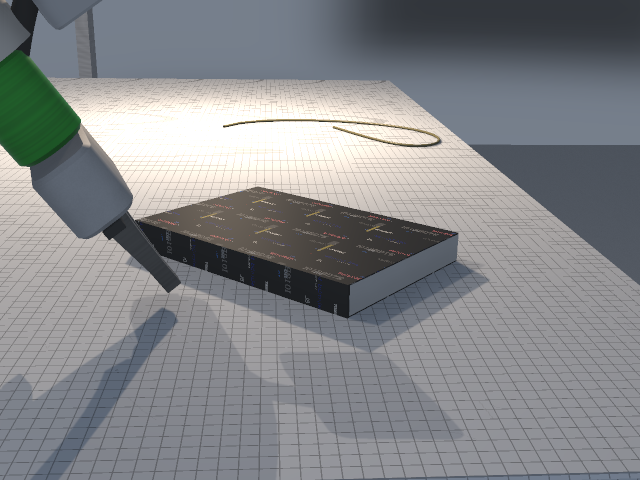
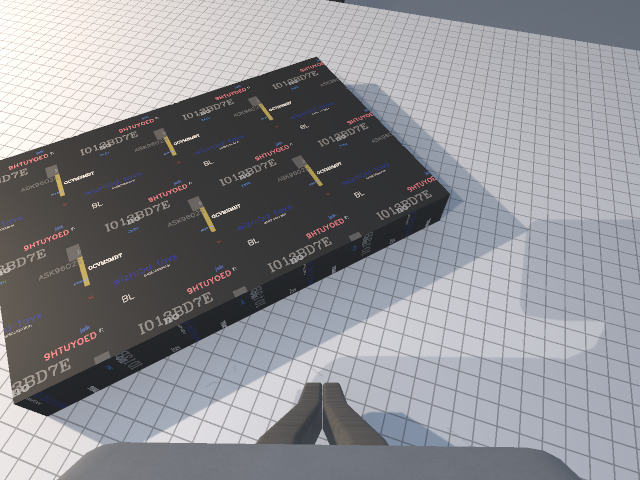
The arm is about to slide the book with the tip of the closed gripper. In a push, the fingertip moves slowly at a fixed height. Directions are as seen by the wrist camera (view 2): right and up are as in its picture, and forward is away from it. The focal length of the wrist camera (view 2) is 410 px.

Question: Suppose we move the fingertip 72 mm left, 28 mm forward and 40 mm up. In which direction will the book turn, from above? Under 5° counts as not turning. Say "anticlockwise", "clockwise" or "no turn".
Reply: clockwise

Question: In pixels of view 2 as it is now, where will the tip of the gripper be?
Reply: (166, 286)

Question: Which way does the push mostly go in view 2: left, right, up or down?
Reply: left
